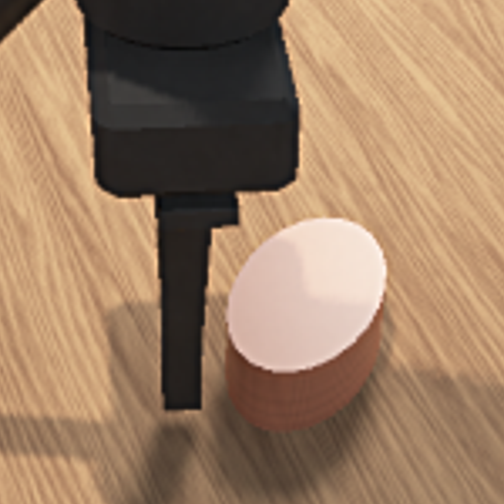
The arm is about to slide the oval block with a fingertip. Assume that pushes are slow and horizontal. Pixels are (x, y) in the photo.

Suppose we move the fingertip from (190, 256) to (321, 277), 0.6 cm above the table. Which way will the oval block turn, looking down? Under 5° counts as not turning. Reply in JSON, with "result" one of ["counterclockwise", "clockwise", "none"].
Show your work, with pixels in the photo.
In the photo, it goes mostly right.
The center of mass is at (306, 320). Projected to the push's height, it's at (305, 335).
The push's line passes above the center of mass.
Pushing right, above the center of mass, turns it clockwise.
Answer: {"result": "clockwise"}
